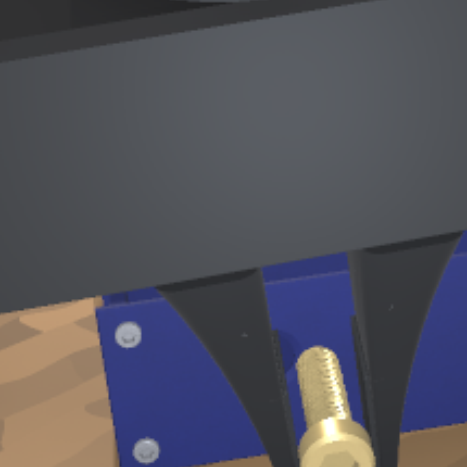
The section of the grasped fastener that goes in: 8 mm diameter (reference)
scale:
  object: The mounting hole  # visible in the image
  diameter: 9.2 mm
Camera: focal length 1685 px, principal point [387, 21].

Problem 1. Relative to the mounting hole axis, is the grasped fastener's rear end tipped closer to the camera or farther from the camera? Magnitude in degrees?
farther, 1°
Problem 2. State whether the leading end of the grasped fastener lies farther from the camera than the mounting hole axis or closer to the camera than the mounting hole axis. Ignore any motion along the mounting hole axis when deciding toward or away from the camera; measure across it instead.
closer
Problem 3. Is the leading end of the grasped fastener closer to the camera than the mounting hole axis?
yes
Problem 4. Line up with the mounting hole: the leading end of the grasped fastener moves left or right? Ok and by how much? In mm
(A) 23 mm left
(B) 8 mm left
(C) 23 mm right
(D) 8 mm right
B
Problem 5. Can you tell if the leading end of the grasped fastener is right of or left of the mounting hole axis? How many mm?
right, 8 mm
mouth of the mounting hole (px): [271, 358]
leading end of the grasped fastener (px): [317, 364]
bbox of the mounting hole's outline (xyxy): [247, 336, 295, 380]
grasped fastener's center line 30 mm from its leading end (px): [335, 453]
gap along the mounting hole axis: 11 mm
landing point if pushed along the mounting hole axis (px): [311, 336]
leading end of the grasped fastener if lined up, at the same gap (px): [275, 387]
